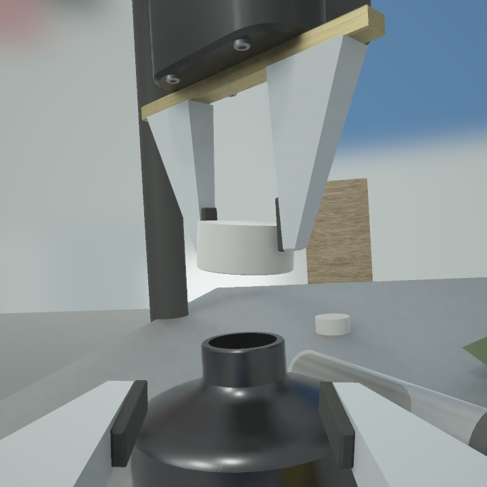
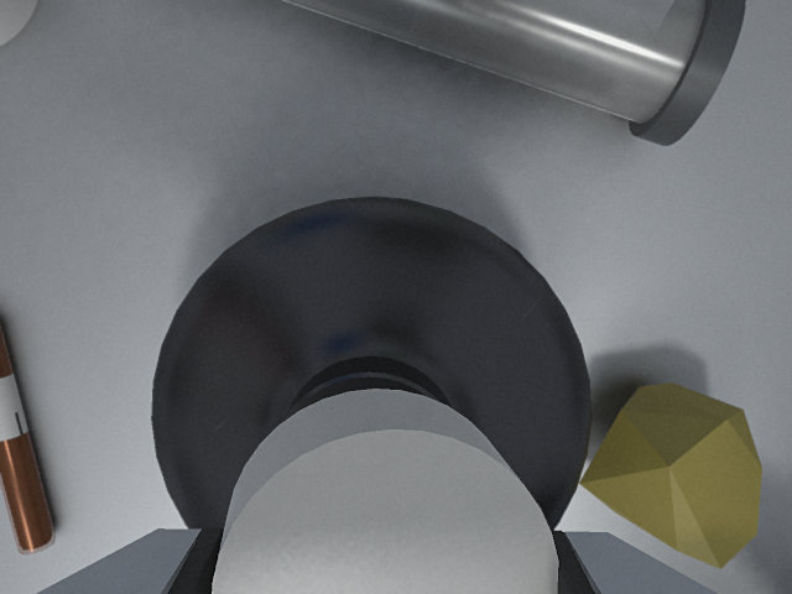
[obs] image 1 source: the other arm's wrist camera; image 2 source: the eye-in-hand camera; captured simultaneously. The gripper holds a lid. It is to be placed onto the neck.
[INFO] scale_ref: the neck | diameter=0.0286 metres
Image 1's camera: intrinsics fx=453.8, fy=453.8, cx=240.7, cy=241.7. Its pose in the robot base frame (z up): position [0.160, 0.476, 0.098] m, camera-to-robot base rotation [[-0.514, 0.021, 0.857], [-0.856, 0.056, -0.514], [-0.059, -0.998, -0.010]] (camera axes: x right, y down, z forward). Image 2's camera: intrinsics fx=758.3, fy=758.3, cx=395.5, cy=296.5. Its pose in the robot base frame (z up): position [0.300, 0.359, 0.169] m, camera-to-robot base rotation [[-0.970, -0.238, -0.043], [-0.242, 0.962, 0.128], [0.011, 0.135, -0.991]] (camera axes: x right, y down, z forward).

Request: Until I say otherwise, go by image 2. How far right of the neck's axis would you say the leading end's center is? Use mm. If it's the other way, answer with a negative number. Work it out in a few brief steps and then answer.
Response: Leading end at (374, 529), neck at (369, 468)
Gap along the axis ≈ 24.6 mm
Pushed straight on, it lands at (377, 455)
Its miss has a component of 7.5 px right
Scale that way ≈ 6.87 px/mm
Offset = 7.5 / 6.87 = 1.1 mm
Answer: 1.1
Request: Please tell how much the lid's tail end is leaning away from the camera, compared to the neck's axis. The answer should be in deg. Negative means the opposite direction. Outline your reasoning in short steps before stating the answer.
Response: If it were straight, the lid would be seen about 25° from end-on
It's seen about 25° from end-on
Its tail end leans 25 - 25 = 0°
Answer: 0
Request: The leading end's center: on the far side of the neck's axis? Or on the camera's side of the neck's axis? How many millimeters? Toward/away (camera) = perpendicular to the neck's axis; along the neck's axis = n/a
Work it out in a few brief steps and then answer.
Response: Image 2: leading end at (374, 529), neck at (369, 468)
Image 1: leading end at (245, 267), neck at (242, 340)
Let g be the gap along the axis, d the offset away from image 2's camera, and s the offset to the right in image 2
s ≈ 1.1 mm
In image 2 it looks 6.7 mm out along the axis: 0.35 g + 0.94 d - 0.01 s = 6.7
In image 1 it looks 24.1 mm out along the axis: 0.98 g - 0.15 d - 0.17 s = 24.1
Solving: g = 24.5 mm, d = -2.0 mm
Answer: 2.0 mm to the camera's side
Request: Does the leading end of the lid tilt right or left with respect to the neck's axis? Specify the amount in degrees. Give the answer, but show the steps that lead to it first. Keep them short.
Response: Leading end at (374, 529)
10 mm back along its center line: (384, 572)
If it were straight, that would be at (372, 573)
The difference has a component of 11.5 px right
At about 9.97 px/mm, that's 11.5 / 9.97 = 1.2 mm
Its tail end leans asin(1.2 / 10) = 7° that way, so its leading end points left
Answer: 7° left
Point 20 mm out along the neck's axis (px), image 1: (239, 281)
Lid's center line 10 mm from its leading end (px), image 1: (246, 238)
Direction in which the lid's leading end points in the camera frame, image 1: [-0.03, 1.00, 0.09]
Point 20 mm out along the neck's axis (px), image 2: (365, 528)
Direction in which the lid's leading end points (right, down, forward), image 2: [-0.13, -0.13, 0.98]
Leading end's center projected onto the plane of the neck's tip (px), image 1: (249, 339)
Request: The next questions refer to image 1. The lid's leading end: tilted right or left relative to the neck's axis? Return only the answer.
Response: Left
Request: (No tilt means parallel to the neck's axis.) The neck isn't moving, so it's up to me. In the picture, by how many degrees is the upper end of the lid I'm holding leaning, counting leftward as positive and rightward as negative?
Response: -5°
